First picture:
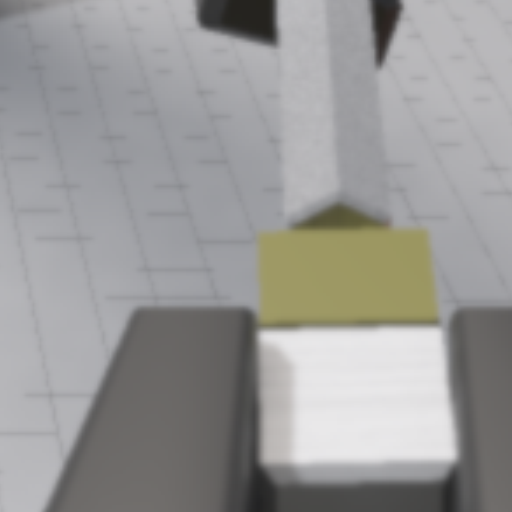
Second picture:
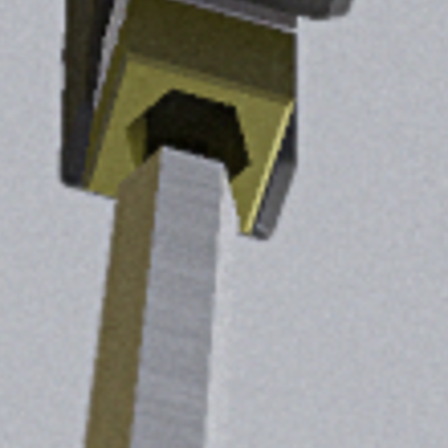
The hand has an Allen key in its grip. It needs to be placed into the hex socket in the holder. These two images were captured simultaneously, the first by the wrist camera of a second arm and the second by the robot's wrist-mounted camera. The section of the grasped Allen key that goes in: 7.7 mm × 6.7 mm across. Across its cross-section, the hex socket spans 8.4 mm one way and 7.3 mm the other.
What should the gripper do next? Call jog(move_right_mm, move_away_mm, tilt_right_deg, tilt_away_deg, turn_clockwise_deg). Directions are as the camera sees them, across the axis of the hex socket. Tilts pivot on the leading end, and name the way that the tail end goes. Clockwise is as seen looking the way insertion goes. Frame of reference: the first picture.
jog(0.0, -0.3, 0, 0, 0)
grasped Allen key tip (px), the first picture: (338, 246)
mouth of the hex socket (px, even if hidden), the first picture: (343, 304)
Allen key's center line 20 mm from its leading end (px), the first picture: (328, 94)
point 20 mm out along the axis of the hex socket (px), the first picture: (332, 141)
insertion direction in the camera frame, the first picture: [0.04, 0.56, -0.83]
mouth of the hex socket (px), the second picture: (187, 147)
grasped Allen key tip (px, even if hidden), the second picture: (178, 198)
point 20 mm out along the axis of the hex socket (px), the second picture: (174, 302)
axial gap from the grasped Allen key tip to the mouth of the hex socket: 7 mm
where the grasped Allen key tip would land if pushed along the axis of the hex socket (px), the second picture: (182, 145)
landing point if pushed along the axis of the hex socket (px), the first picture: (342, 308)
